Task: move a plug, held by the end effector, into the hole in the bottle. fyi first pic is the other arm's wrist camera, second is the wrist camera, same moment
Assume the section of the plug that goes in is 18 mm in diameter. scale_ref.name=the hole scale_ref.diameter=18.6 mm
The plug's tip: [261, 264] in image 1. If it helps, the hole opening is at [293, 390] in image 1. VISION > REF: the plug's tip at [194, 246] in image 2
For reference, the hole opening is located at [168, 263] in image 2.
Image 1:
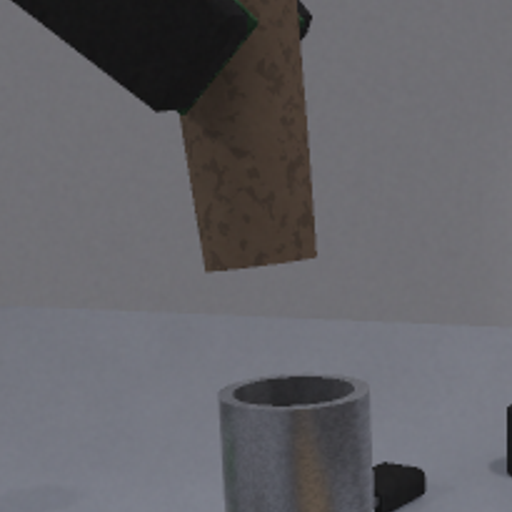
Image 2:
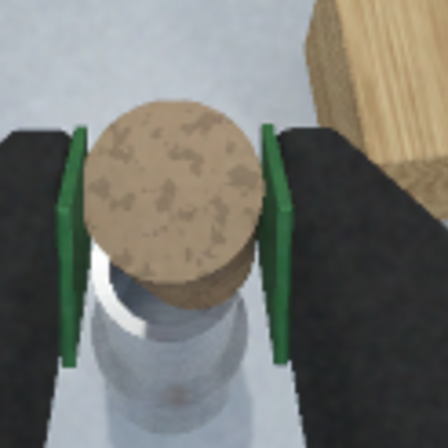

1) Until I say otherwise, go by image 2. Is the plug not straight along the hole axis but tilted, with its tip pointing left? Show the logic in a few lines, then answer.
Tip at [194, 246]
30 mm back along its center line: [176, 200]
If it were straight, that would be at [198, 172]
The difference has a component of 22.4 px left
At about 9.13 px/mm, that's 22.4 / 9.13 = 2.5 mm
Its tail end leans asin(2.5 / 30) = 5° that way, so its tip points right
Final answer: no
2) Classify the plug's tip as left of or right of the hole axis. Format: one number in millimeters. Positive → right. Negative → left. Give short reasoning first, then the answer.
Tip at [194, 246], hole at [168, 263]
Gap along the axis ≈ 19.9 mm
Pushed straight in, it lands at [192, 281]
Its miss has a component of 24.4 px right
Scale that way ≈ 6.6 px/mm
Offset = 24.4 / 6.6 = 3.7 mm
Final answer: +3.7
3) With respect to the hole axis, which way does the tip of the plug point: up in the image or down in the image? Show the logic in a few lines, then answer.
Tip at [194, 246]
30 mm back along its center line: [176, 200]
If it were straight, that would be at [198, 172]
The difference has a component of 27.5 px down in the image
At about 8.85 px/mm, that's 27.5 / 8.85 = 3.1 mm
Its tail end leans asin(3.1 / 30) = 6° that way, so its tip points up in the image
Final answer: up
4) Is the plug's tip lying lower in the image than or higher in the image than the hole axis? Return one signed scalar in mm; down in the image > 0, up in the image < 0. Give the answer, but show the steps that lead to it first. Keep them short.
Tip at [194, 246], hole at [168, 263]
Gap along the axis ≈ 19.9 mm
Pushed straight in, it lands at [192, 281]
Its miss has a component of 18.5 px down in the image
Scale that way ≈ 6.66 px/mm
Offset = 18.5 / 6.66 = 2.8 mm
Final answer: +2.8
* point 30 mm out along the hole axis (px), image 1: [283, 191]
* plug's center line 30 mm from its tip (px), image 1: [235, 55]
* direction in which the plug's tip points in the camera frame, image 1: [0.13, 0.98, 0.14]
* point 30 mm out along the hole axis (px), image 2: [166, 202]
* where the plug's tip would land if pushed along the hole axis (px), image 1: [267, 396]
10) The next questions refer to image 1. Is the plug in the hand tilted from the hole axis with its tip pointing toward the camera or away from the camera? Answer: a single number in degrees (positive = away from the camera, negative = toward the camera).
-6
